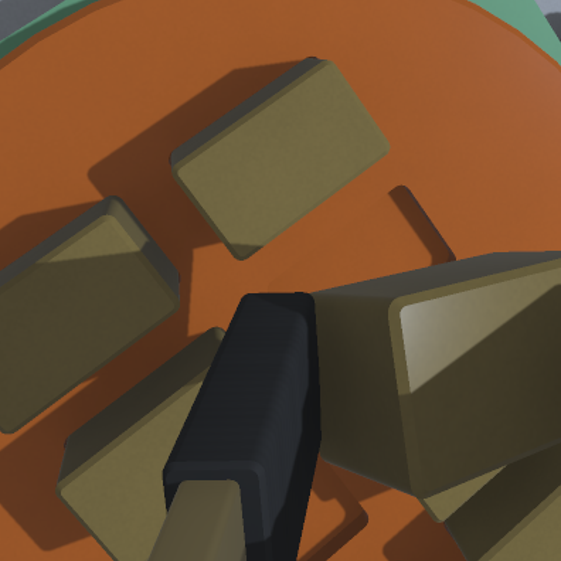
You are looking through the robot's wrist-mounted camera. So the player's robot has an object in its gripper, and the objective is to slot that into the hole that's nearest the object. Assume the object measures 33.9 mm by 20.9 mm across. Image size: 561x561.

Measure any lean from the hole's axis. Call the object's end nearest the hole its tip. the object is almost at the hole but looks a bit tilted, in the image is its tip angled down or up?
its tip is angled down.
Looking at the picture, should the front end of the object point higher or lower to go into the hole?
higher
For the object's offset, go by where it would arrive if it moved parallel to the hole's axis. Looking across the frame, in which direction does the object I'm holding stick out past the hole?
To the left.
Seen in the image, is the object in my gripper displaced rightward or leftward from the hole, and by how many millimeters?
Leftward, 5.7 mm
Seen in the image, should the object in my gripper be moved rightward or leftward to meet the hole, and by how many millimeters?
Rightward, 5.7 mm
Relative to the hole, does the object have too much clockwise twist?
Yes.
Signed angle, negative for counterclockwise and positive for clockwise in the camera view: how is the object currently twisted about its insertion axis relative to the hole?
31°
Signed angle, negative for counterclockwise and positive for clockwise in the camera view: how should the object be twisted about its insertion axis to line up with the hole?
-31°
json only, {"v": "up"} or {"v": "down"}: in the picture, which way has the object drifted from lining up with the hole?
{"v": "up"}
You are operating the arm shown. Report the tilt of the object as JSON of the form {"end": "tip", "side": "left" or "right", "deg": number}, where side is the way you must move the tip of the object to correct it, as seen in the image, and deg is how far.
{"end": "tip", "side": "right", "deg": 18}
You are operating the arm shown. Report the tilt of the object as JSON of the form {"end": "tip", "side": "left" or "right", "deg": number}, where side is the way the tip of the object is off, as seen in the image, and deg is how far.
{"end": "tip", "side": "left", "deg": 18}
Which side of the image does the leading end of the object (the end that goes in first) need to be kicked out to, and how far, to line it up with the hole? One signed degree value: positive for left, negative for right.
-18°
